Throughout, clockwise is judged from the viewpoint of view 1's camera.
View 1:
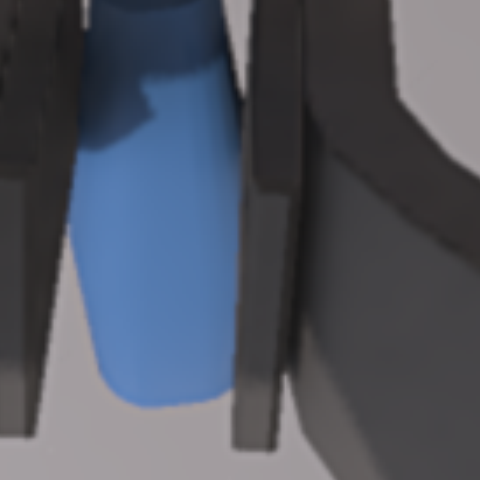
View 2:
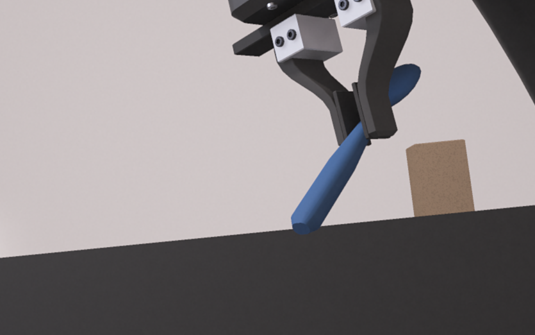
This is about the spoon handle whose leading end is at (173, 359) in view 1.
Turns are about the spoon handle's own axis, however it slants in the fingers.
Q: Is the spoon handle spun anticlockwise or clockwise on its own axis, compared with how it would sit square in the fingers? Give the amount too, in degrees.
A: 10.0 degrees anticlockwise
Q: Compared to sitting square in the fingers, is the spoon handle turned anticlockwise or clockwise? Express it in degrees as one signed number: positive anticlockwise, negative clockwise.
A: 10.0
